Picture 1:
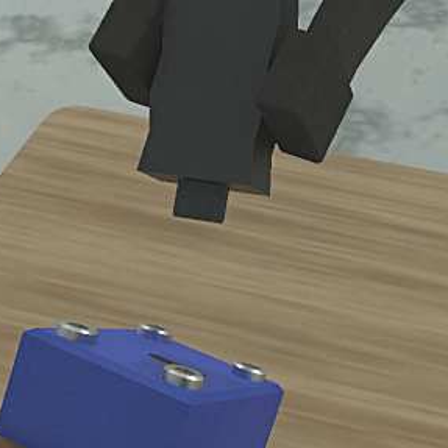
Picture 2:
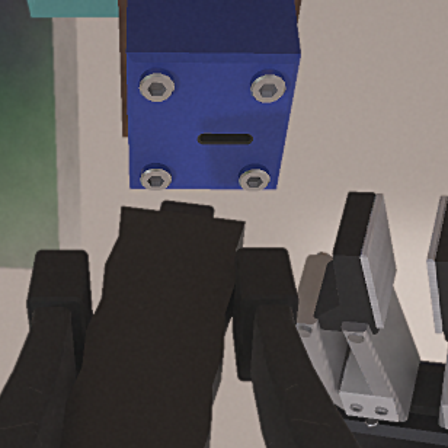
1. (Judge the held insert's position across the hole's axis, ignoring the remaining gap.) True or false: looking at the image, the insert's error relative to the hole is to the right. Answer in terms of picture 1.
False
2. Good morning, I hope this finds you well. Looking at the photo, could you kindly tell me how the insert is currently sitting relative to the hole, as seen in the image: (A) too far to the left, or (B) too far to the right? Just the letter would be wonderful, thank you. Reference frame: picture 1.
A
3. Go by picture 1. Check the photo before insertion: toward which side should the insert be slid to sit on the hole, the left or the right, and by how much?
The right, 4.0 mm
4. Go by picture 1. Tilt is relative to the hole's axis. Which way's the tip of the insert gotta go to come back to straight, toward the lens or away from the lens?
Away
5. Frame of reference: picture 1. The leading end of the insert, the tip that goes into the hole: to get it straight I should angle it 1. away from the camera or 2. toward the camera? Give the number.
1
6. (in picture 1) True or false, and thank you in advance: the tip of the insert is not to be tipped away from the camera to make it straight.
False
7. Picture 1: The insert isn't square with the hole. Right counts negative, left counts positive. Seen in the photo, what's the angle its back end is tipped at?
7°
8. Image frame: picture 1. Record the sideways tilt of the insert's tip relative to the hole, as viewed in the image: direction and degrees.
Right, 7°
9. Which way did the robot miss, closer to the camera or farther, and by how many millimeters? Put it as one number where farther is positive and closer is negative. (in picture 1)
+9.6 mm
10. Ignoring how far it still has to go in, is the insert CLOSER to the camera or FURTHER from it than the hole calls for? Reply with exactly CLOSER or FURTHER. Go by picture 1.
FURTHER
